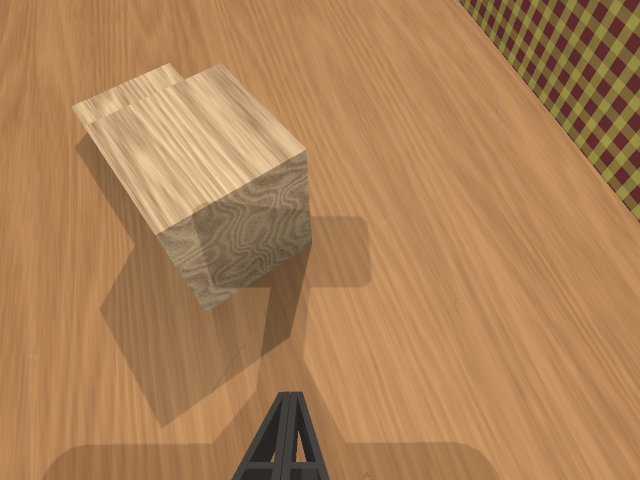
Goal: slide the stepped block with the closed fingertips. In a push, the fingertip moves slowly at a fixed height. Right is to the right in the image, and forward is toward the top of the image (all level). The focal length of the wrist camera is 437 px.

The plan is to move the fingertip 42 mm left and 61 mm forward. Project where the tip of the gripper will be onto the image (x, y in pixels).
(178, 228)

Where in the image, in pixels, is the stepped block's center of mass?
(195, 174)

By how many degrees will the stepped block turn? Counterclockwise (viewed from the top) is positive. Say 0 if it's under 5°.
-8
